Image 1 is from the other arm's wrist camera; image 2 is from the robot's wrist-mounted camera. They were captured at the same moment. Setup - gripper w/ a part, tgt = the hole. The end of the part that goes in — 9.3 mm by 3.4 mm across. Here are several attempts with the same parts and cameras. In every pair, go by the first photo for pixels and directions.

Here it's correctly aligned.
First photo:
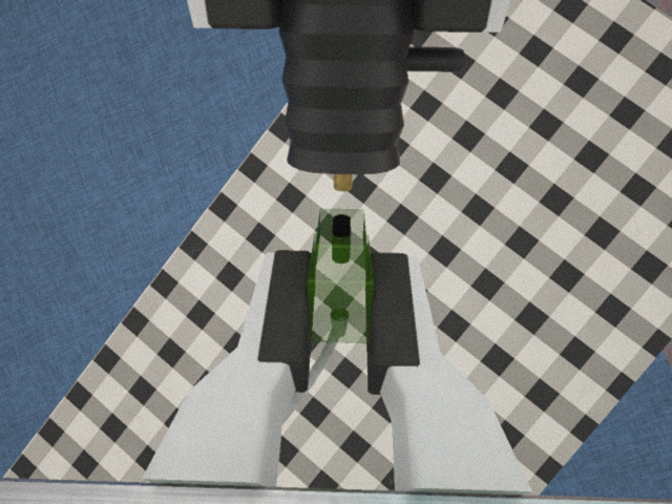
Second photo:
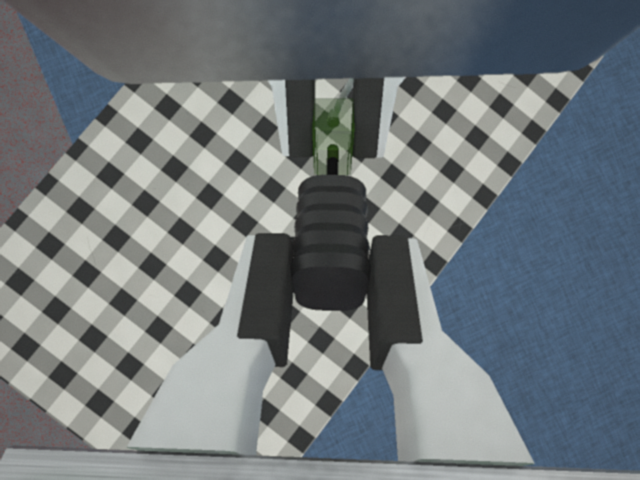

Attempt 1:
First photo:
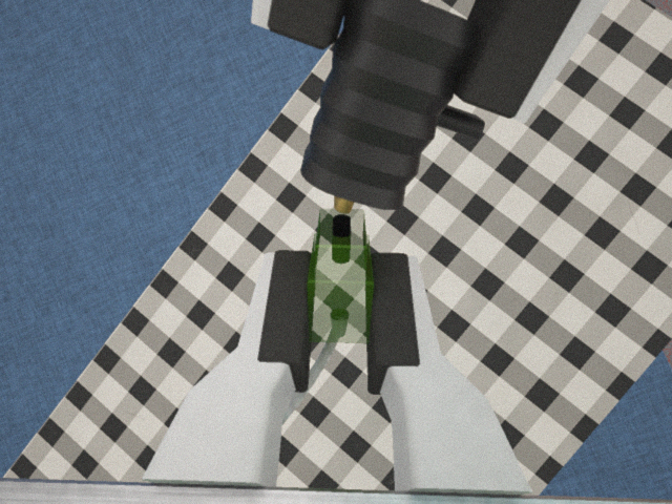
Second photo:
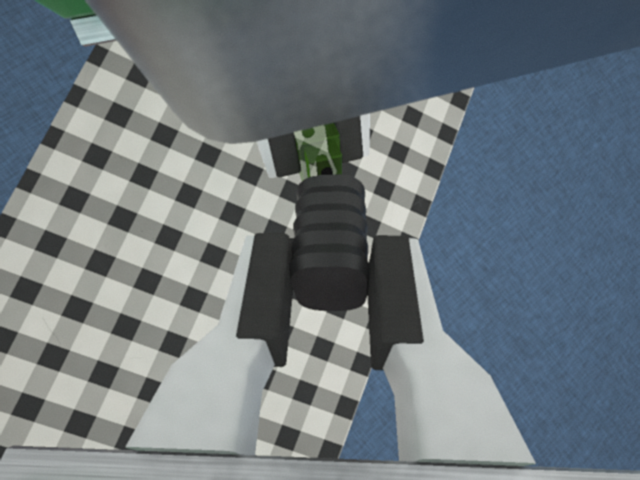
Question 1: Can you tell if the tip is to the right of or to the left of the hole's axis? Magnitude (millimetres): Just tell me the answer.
0.1 mm left
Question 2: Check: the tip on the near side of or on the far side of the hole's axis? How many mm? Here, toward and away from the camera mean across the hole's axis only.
0.0 mm
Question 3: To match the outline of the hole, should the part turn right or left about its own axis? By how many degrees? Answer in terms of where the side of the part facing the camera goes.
1.2° left
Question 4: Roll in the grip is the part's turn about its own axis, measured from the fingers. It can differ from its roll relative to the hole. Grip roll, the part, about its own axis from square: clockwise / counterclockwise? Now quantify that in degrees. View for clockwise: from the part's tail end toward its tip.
4.1° counterclockwise
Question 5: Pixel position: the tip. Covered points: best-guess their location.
(341, 202)
